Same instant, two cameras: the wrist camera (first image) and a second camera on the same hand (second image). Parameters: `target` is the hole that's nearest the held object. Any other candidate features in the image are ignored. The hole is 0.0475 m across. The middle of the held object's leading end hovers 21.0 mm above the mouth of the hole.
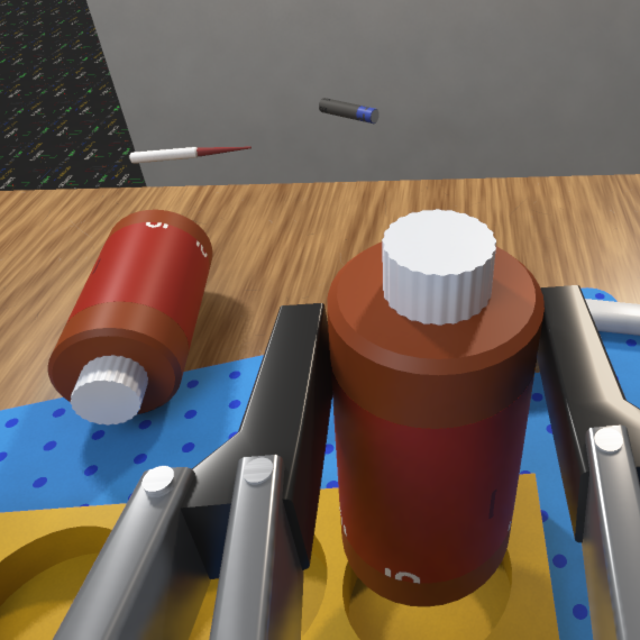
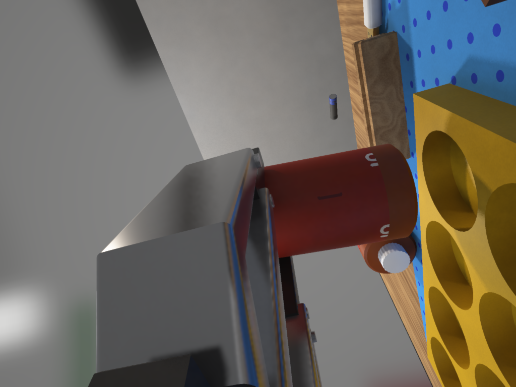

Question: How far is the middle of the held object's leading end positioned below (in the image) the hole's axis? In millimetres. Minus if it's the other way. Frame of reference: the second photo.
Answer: -1.4

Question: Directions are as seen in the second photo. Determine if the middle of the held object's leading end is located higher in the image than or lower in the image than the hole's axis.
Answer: higher

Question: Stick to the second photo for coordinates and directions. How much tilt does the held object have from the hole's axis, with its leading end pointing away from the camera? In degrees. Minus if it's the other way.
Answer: 3.0

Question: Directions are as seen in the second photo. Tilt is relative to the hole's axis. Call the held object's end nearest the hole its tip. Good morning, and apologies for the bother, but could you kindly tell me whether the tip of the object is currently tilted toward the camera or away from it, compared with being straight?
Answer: Away
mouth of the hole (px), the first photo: [427, 574]
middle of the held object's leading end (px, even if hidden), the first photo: [426, 526]
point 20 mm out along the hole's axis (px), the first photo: [423, 532]
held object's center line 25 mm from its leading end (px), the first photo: [429, 466]
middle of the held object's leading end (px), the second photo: [398, 189]
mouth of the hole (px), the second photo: [446, 181]
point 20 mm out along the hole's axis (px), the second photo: [401, 192]
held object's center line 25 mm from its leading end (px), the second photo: [344, 199]
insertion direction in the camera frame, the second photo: [0.96, -0.25, -0.13]
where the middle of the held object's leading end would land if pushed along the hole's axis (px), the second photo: [444, 178]
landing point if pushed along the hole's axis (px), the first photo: [431, 570]
